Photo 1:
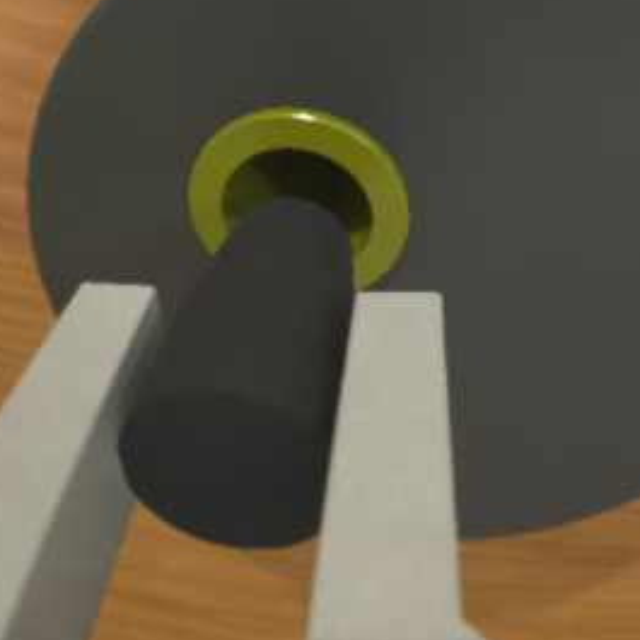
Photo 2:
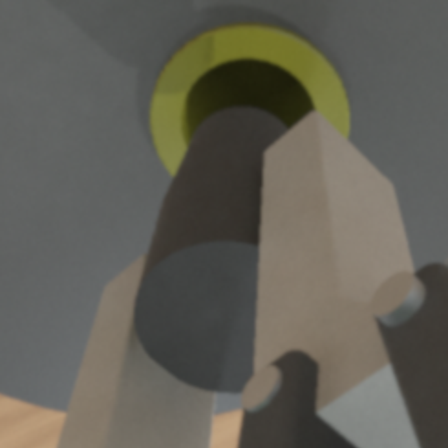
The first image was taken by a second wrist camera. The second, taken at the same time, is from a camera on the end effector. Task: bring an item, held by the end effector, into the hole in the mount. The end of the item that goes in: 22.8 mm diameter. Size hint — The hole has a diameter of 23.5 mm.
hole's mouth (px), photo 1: [296, 215]
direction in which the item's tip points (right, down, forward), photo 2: [0.06, -0.55, 0.83]
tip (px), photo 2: [242, 155]
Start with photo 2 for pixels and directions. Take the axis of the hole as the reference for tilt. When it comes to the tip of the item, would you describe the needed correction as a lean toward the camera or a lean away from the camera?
Away
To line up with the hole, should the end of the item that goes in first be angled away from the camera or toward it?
away
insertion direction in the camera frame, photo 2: [0.09, -0.49, 0.87]
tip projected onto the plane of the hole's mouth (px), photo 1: [303, 211]
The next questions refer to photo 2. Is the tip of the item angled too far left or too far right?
Too far left
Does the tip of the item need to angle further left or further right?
Further right
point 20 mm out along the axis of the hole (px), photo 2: [240, 174]
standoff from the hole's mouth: 10 mm
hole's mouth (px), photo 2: [248, 124]
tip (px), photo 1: [291, 250]
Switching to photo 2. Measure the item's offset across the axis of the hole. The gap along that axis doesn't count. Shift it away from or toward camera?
Toward
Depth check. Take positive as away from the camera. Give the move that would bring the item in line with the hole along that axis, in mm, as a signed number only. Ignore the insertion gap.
-1
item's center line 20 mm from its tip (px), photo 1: [267, 337]
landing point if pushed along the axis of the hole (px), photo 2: [246, 131]
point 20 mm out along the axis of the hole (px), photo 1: [270, 298]
